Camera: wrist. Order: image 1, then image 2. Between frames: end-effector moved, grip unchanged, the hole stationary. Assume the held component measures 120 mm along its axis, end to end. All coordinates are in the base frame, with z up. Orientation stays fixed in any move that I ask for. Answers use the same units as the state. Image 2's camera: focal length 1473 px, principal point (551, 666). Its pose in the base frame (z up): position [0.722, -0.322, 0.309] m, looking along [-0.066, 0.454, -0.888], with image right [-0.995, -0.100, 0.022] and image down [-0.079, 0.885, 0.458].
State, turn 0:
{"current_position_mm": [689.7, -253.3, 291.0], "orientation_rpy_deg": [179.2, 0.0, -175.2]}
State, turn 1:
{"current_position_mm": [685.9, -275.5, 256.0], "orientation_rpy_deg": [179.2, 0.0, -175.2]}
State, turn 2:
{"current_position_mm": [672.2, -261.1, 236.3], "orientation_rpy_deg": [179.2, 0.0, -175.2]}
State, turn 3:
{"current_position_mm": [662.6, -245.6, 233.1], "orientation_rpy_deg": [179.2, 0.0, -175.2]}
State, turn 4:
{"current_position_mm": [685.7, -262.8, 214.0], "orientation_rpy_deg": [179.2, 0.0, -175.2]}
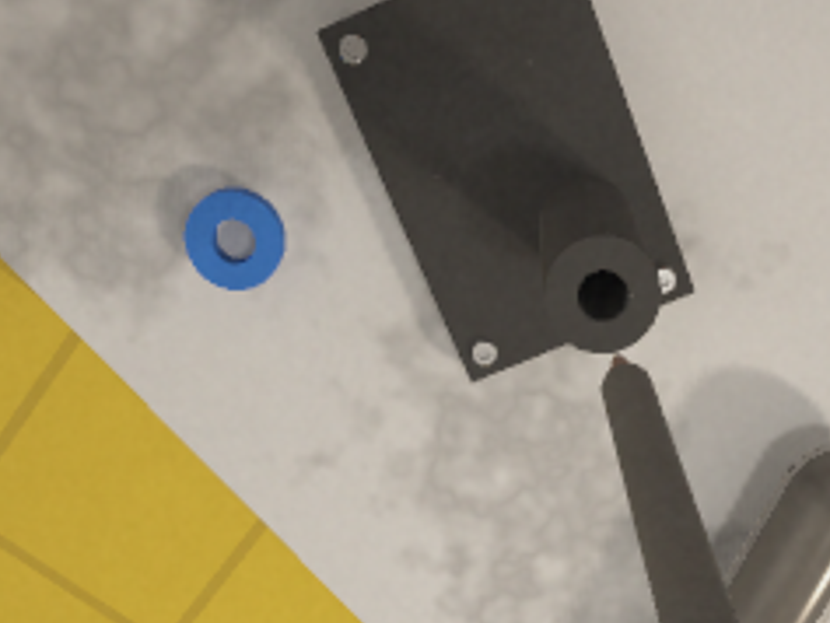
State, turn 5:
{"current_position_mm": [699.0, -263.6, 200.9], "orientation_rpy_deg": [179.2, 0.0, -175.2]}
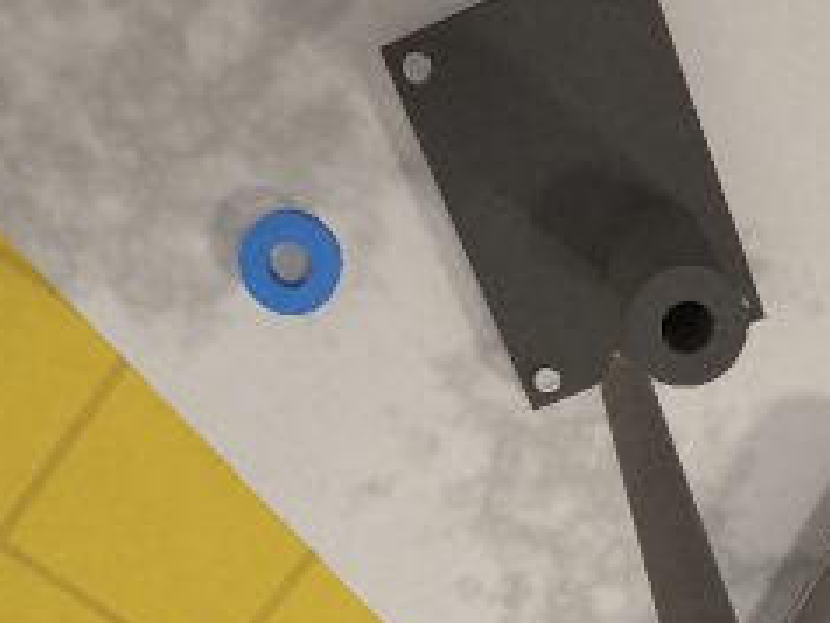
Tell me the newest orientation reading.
[179.2, 0.0, -175.2]
